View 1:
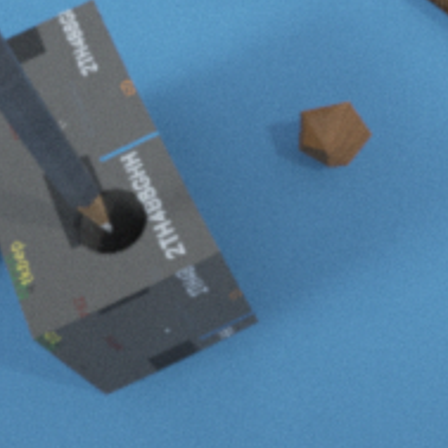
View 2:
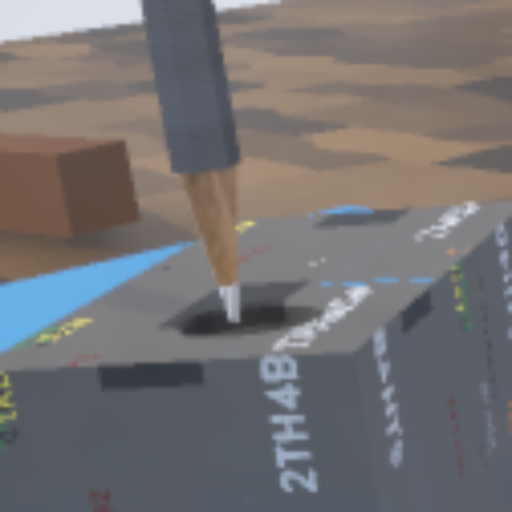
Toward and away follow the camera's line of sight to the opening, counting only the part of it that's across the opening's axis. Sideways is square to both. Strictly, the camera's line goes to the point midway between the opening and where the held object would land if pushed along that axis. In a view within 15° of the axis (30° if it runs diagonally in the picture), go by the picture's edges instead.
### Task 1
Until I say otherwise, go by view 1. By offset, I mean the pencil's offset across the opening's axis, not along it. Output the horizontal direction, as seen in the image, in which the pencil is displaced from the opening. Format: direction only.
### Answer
left
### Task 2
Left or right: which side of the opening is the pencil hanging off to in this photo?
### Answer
left
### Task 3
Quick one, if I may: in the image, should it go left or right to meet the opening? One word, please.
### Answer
right
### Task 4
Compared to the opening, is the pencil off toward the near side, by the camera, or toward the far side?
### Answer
Toward the near side, 2 mm.
